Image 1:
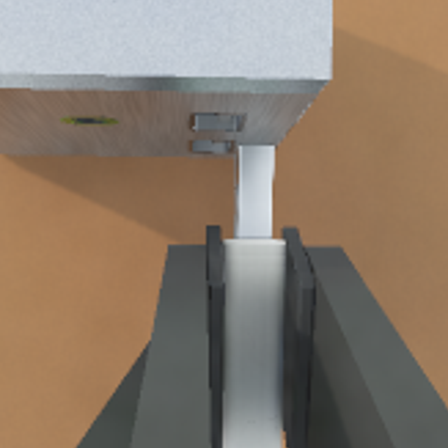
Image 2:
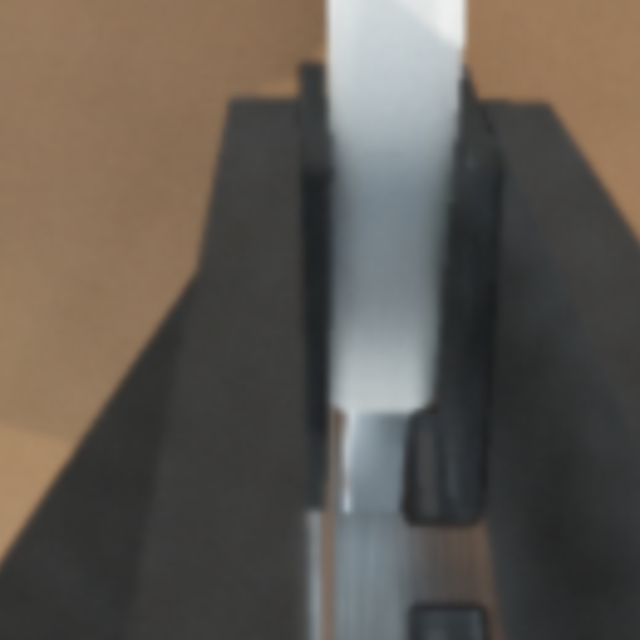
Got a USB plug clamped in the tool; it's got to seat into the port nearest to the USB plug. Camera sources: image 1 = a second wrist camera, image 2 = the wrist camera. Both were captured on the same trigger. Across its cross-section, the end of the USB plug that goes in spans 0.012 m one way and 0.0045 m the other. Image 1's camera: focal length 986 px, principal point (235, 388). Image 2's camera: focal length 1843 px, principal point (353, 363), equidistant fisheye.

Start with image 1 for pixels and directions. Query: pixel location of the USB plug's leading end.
(253, 148)
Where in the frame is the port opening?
(211, 146)
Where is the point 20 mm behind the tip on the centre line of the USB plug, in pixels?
(251, 300)
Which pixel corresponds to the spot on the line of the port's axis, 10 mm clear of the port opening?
(211, 223)
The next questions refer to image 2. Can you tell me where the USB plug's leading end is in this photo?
(370, 460)
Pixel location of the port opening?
(439, 465)
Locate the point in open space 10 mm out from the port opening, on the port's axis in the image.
(446, 374)
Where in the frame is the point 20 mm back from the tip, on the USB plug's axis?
(380, 266)
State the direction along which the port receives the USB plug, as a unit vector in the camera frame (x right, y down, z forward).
[-0.03, 0.74, 0.67]
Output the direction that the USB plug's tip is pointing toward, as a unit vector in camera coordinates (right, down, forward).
[-0.03, 0.75, 0.66]
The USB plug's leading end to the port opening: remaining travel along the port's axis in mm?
0.2 mm
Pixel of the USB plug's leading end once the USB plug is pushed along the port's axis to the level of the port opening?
(369, 462)
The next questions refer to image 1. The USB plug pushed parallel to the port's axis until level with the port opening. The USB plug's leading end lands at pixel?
(253, 147)
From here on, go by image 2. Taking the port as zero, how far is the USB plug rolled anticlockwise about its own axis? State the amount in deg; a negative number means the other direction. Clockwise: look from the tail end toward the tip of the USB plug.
1
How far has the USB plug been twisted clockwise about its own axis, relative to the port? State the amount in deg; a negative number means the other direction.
-1
